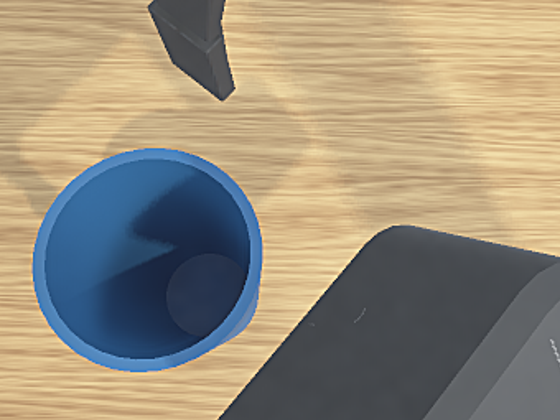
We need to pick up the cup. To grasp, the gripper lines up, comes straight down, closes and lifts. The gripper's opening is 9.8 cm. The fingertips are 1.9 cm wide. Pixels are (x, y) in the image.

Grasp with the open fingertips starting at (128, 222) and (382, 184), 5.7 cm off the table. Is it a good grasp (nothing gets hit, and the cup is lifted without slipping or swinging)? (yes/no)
no
